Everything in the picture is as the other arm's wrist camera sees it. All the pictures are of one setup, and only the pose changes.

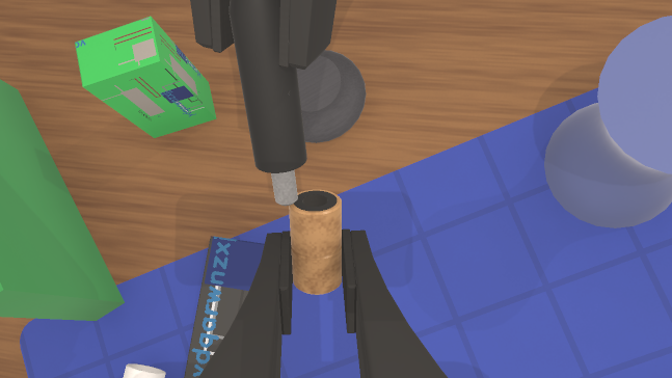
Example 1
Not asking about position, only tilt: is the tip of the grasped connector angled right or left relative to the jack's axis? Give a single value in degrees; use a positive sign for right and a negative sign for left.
4
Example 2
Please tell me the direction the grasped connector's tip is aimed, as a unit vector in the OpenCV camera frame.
[0.11, 0.81, 0.58]

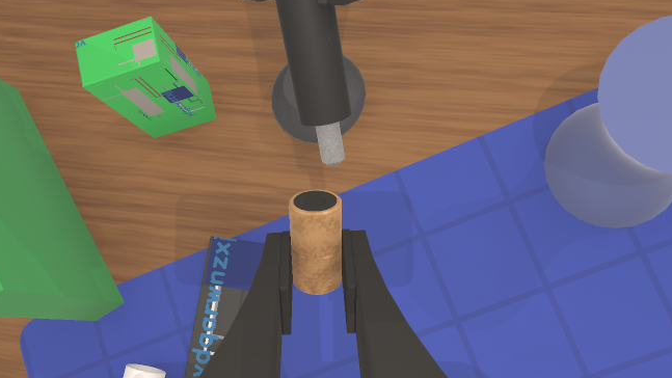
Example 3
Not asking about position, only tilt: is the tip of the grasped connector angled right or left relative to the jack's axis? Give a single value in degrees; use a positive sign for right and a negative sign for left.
9
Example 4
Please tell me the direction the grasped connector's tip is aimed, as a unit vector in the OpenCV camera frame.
[0.19, 0.87, 0.46]

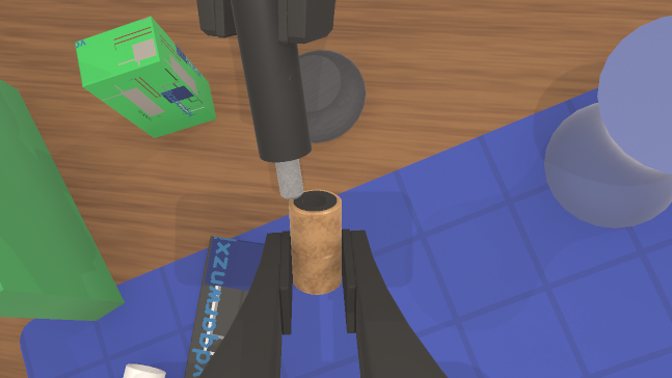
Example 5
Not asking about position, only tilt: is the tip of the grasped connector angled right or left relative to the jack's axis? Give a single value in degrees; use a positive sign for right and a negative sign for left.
6
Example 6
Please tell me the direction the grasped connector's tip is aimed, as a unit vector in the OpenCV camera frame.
[0.14, 0.86, 0.49]

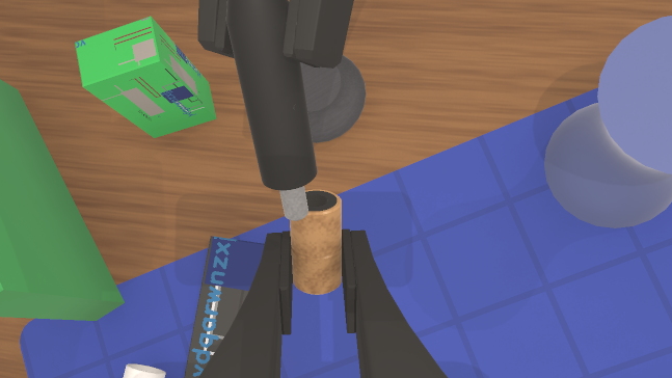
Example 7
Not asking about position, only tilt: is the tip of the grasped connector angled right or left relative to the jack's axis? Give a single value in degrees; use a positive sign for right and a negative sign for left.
6
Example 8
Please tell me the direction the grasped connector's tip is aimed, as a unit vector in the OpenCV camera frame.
[0.14, 0.77, 0.63]

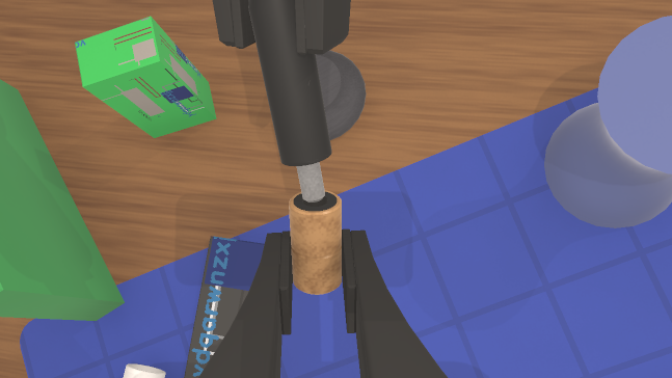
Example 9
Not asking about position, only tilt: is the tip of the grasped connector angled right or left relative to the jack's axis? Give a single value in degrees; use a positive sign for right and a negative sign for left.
8
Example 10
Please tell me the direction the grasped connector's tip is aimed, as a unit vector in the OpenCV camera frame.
[0.18, 0.87, 0.47]

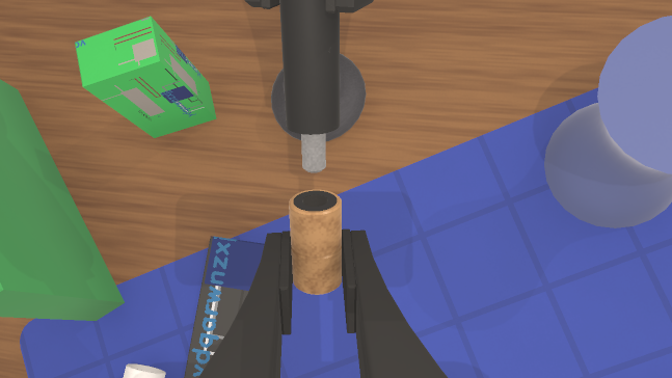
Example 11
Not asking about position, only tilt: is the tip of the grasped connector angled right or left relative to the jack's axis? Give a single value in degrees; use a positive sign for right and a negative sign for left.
0
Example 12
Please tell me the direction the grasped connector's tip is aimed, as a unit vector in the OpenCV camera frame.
[0.03, 0.84, 0.54]

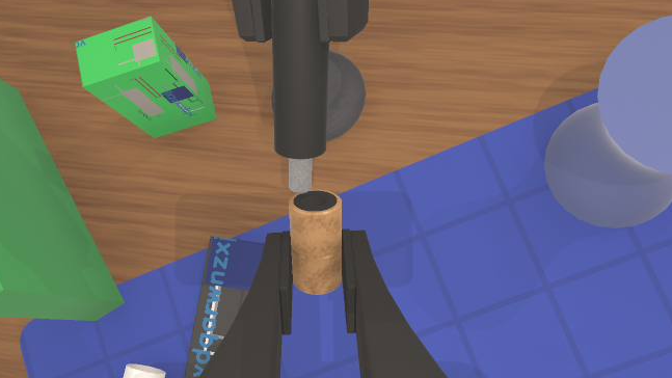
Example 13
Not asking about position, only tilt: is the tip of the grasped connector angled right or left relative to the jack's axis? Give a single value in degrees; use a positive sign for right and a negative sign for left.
-2
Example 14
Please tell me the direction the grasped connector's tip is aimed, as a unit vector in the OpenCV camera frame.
[-0.01, 0.83, 0.55]

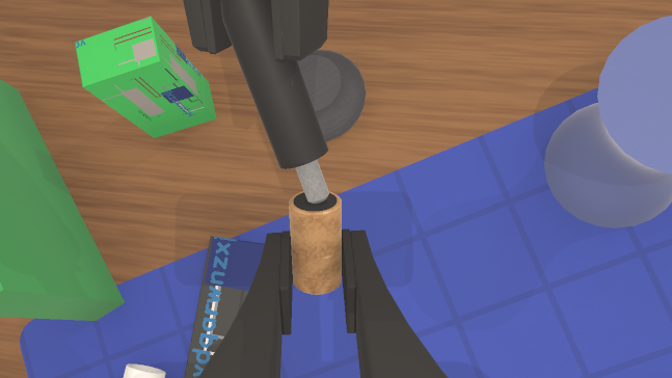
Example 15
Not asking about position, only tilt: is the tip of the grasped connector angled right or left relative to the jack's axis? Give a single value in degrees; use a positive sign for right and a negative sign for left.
18
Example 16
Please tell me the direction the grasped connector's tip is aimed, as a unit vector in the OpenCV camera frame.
[0.34, 0.86, 0.39]
